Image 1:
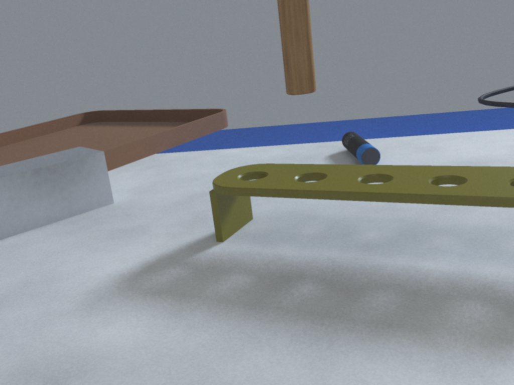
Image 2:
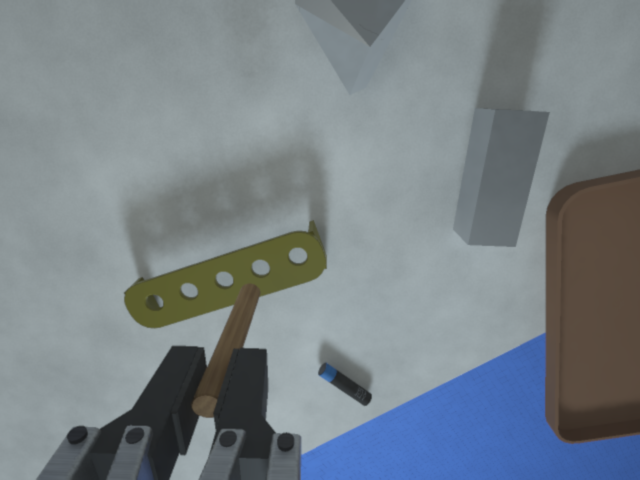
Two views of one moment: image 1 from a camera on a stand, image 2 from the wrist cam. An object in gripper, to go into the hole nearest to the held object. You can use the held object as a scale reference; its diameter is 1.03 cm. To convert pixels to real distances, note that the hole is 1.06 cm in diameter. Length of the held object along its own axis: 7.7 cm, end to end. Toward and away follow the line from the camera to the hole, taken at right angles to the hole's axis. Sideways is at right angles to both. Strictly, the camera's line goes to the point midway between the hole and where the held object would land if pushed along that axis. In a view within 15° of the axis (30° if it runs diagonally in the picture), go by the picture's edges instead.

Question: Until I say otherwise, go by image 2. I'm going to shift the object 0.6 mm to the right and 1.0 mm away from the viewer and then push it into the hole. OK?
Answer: Yes. It's already straight, so go ahead.
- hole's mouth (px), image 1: (310, 177)
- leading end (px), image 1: (301, 92)
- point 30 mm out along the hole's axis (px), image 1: (303, 93)
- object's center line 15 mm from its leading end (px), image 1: (297, 47)
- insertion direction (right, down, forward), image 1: [0.11, 0.95, 0.29]
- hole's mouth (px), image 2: (260, 268)
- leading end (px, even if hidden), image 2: (250, 292)
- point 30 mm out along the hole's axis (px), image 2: (251, 293)
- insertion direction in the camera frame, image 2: [0.01, -0.37, 0.93]
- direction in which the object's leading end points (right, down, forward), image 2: [0.01, -0.37, 0.93]
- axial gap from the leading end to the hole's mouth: 30.4 mm
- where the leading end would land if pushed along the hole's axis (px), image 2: (260, 267)
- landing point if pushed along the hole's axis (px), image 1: (309, 178)
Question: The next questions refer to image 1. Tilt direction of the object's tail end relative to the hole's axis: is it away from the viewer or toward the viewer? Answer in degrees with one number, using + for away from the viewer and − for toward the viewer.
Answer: 0
